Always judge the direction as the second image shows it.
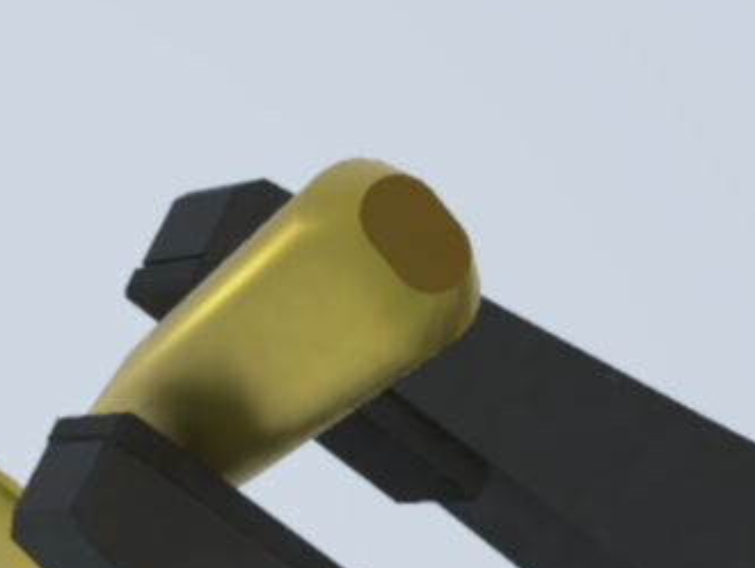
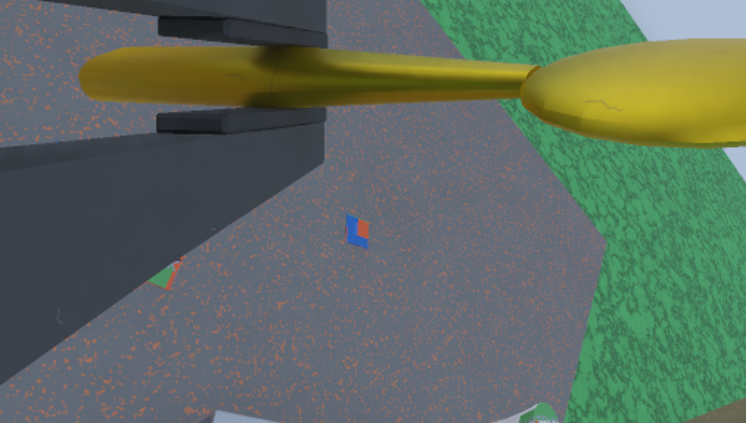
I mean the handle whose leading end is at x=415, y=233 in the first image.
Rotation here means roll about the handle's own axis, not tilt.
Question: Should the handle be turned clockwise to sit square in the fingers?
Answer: Yes
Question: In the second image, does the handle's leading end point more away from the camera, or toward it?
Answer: Away
